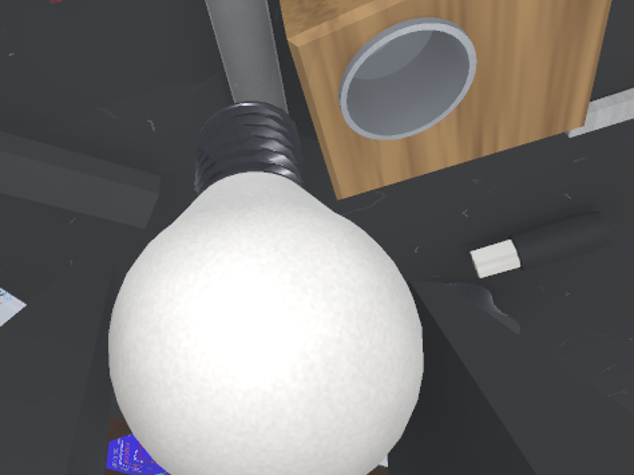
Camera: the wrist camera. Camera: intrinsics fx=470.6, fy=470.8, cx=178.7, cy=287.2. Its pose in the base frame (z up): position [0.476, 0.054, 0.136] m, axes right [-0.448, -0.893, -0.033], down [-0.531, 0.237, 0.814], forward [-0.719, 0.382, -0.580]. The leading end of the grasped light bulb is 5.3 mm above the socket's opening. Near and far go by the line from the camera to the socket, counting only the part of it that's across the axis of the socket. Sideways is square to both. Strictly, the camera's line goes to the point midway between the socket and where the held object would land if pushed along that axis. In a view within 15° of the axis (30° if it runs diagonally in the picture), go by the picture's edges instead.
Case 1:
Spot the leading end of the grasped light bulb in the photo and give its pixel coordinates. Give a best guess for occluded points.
(247, 144)
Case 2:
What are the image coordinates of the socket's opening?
(405, 87)
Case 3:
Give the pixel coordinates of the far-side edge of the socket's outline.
(409, 131)
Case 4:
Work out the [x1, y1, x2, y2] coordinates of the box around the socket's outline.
[346, 30, 468, 135]
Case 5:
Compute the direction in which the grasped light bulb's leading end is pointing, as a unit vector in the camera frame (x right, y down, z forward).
[0.05, -0.81, 0.59]
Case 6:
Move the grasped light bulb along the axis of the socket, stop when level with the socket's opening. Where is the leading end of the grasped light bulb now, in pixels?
(246, 131)
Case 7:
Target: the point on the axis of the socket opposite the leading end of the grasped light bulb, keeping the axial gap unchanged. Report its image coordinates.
(411, 101)
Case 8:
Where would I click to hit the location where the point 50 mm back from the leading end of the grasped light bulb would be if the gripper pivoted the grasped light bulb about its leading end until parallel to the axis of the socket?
(260, 311)
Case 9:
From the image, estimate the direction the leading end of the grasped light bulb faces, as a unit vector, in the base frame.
[-0.02, -0.01, -1.00]
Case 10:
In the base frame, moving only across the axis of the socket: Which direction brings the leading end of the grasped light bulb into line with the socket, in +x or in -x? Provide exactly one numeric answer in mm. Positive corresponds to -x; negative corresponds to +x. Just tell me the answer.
4.7
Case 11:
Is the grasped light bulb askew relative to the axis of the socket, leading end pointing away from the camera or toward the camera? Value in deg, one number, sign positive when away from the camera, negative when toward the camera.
1.2
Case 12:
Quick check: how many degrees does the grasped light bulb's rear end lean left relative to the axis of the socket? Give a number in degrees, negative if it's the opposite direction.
0.8
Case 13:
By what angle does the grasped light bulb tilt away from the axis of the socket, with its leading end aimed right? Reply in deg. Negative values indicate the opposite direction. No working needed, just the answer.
0.8
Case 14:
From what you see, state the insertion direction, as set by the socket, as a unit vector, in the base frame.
[0.00, 0.00, -1.00]
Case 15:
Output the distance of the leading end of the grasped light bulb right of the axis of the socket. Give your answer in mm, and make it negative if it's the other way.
-38.0
